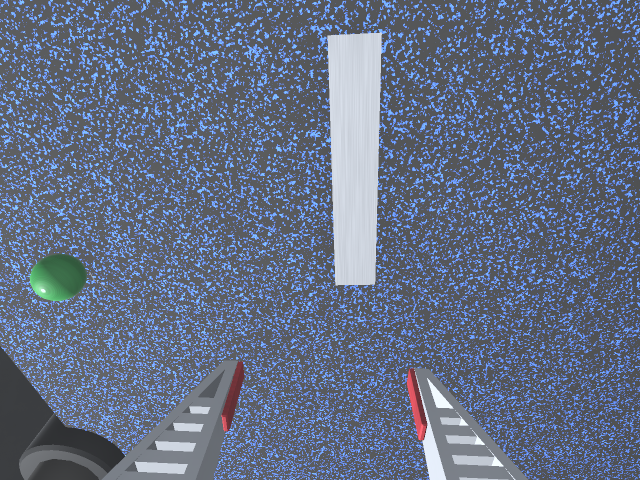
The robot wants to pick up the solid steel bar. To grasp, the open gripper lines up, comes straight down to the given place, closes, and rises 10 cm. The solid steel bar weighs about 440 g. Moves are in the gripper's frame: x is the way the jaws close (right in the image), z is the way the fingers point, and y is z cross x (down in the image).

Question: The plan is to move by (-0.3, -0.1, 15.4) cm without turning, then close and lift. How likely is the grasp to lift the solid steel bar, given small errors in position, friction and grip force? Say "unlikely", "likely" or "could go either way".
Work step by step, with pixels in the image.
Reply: Open fingertips: (296, 168) and (359, 170)
Their height above the table: 0.3 cm
Way in: a finger hits the solid steel bar at (362, 173).
Answer: unlikely
